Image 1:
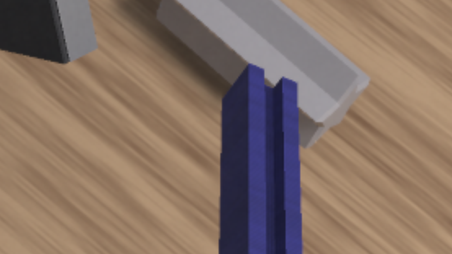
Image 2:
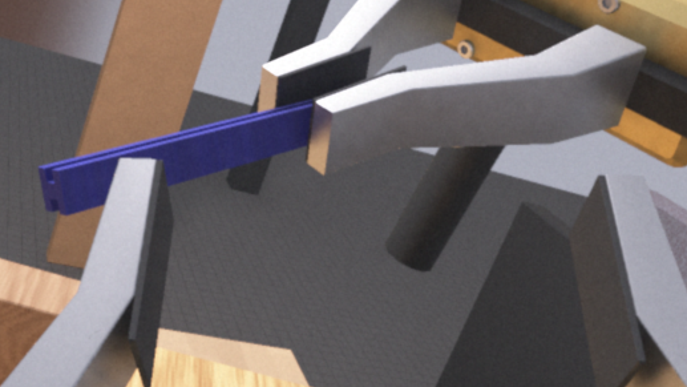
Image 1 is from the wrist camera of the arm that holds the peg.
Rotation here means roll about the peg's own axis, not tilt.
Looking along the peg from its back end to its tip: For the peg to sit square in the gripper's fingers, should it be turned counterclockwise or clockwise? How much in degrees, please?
counterclockwise, 26 degrees

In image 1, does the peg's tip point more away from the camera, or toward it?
away
